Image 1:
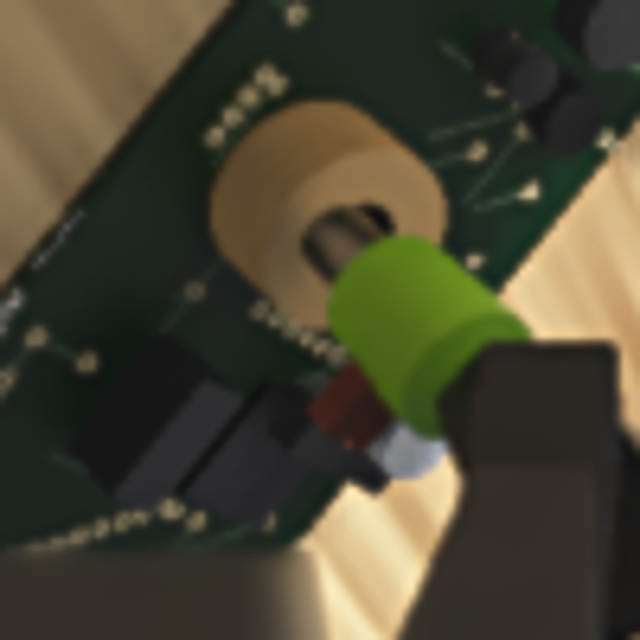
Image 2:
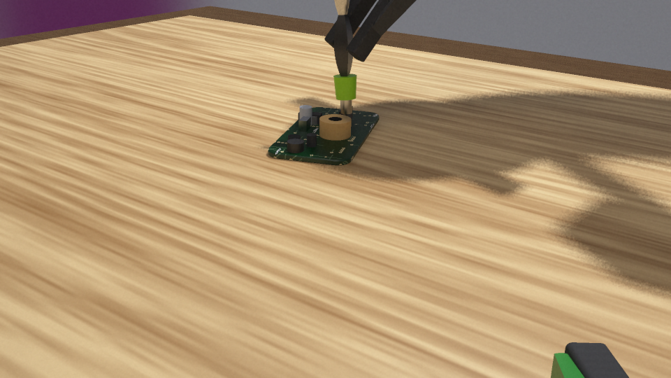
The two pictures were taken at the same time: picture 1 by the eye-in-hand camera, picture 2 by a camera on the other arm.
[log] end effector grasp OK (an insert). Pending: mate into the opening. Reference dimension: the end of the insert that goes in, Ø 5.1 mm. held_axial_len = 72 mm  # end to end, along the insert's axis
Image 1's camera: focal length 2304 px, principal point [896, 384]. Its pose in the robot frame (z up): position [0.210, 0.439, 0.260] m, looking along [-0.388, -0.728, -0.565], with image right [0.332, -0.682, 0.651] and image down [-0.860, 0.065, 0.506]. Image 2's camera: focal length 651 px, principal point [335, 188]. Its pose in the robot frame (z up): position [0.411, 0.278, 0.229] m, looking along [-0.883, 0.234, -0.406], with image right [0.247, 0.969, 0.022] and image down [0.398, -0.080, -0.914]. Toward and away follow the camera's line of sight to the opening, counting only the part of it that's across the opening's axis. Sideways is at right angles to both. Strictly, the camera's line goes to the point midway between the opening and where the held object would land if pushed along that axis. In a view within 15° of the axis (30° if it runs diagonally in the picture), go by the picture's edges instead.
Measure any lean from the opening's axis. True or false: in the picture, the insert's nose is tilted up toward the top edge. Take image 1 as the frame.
True
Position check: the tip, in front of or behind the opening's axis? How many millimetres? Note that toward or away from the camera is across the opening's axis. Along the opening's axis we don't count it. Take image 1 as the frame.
4.9 mm in front
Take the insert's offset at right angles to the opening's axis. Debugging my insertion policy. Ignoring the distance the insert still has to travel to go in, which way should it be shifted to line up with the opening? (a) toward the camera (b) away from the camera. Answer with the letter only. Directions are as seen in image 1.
b
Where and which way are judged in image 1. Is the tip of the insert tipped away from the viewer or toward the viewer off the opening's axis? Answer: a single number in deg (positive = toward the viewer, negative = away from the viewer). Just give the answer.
5
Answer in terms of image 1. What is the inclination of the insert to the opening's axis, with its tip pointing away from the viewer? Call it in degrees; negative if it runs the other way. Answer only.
-5
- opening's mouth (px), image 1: [357, 241]
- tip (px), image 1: [332, 235]
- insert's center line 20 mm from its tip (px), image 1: [502, 411]
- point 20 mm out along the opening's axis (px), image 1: [518, 388]
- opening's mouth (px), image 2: [335, 118]
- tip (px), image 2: [346, 113]
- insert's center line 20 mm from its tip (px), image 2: [344, 67]
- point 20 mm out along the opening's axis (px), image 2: [336, 74]
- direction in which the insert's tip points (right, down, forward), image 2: [0.04, 0.94, 0.33]
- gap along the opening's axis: 3.1 mm
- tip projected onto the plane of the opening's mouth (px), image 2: [346, 119]
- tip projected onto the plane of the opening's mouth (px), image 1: [308, 214]
